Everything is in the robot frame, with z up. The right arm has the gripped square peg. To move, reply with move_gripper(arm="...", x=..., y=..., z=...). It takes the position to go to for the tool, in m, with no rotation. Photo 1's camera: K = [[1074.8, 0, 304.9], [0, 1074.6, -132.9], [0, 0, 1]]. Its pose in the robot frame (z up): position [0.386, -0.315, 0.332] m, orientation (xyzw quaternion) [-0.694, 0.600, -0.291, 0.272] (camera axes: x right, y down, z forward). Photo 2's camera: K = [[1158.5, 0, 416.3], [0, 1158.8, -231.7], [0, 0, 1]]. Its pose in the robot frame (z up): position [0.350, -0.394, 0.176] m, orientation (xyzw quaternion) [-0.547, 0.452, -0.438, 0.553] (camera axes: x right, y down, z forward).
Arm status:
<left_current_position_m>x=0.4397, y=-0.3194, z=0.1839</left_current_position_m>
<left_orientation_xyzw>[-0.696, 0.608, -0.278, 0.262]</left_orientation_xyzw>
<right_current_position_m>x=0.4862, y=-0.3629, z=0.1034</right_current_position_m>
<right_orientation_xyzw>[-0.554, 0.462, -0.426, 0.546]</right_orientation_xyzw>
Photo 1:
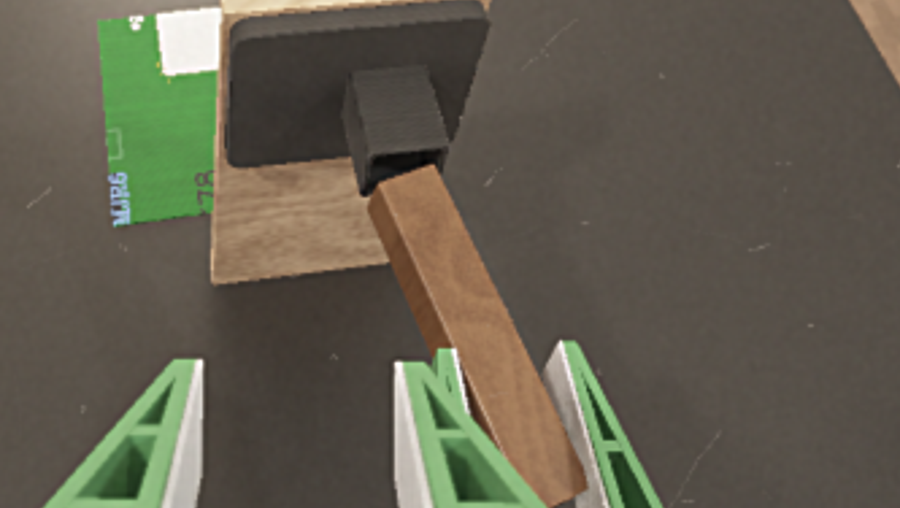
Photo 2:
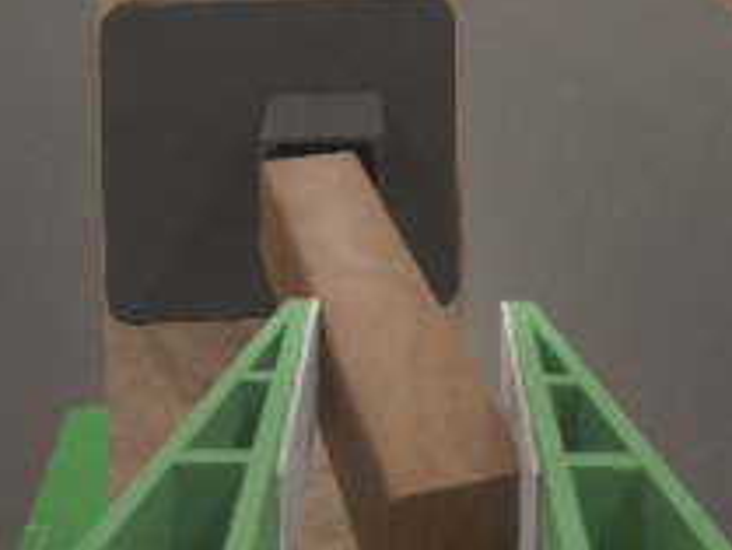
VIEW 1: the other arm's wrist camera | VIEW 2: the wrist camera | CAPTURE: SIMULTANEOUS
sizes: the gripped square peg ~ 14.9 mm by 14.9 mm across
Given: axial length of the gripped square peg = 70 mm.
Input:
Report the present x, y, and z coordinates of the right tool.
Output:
x=0.4862, y=-0.3629, z=0.1034
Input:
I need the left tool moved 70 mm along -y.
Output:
move_gripper(arm="left", x=0.4397, y=-0.3894, z=0.1839)
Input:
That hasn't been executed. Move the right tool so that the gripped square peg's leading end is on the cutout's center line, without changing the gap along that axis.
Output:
move_gripper(arm="right", x=0.4868, y=-0.3650, z=0.1025)
